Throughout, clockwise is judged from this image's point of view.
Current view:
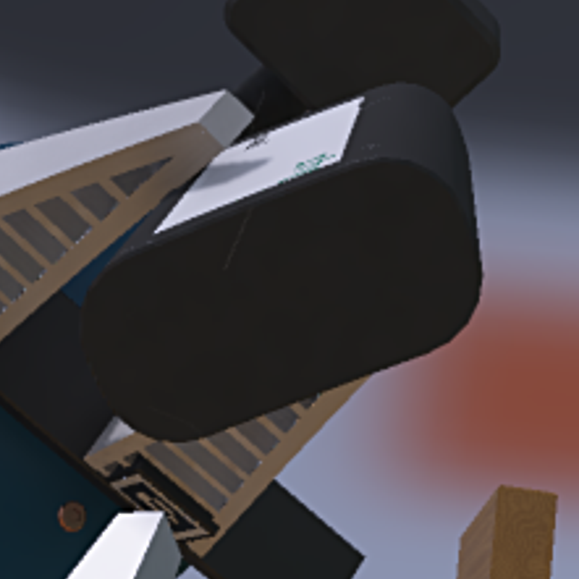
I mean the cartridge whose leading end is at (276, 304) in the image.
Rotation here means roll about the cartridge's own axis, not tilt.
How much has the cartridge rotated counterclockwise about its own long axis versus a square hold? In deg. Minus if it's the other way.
-24
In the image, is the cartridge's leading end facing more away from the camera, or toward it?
toward
